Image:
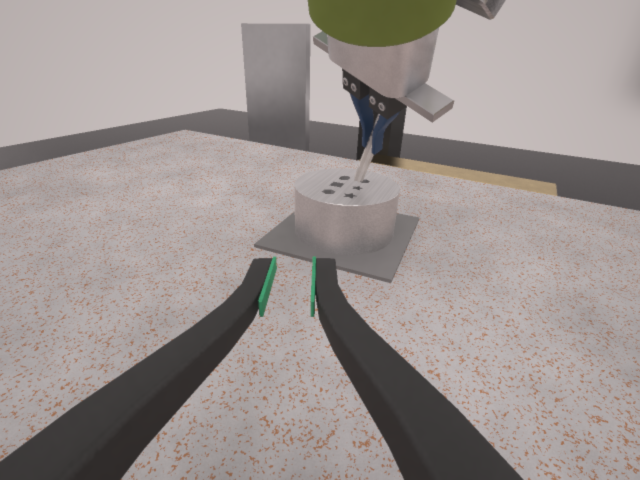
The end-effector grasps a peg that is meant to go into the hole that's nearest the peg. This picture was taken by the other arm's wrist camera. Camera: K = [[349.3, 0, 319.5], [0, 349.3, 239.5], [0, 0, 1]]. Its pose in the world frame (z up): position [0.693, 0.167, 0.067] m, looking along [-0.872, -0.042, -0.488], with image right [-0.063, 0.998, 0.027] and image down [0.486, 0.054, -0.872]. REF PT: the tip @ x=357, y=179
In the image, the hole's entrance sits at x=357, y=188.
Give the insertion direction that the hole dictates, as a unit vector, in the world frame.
[0.00, 0.00, -1.00]

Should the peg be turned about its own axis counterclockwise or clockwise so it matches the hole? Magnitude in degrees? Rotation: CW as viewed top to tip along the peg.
Hard to tell from this view: probably between 22° clockwise and 25° counterclockwise. A closer look or another angle would help.

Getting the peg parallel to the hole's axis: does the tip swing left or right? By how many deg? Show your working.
Tip at x=357, y=179
30 mm back along its center line: x=370, y=148
If it were straight, that would be at x=360, y=143
The difference has a component of 9.8 px right
At about 1.28 px/mm, that's 9.8 / 1.28 = 7.7 mm
Its top leans asin(7.7 / 30) = 15° that way, so its tip points left
=> Right, 15°

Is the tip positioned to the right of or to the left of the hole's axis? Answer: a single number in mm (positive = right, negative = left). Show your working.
Tip at x=357, y=179, hole at x=357, y=188
Gap along the axis ≈ 6.2 mm
Pushed straight in, it lands at x=357, y=187
Its miss has a component of 0.3 px left
Scale that way ≈ 1.2 px/mm
Offset = 0.3 / 1.2 = 0.2 mm
=> -0.2

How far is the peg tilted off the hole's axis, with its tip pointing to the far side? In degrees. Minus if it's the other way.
14

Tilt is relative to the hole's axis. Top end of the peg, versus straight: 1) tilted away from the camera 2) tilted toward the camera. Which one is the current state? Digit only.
2

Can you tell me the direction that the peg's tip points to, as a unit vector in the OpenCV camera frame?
[-0.25, 0.69, 0.68]

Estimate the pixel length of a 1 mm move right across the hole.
1.2

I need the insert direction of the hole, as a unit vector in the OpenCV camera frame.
[-0.03, 0.87, 0.49]

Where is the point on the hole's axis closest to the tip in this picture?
x=357, y=180
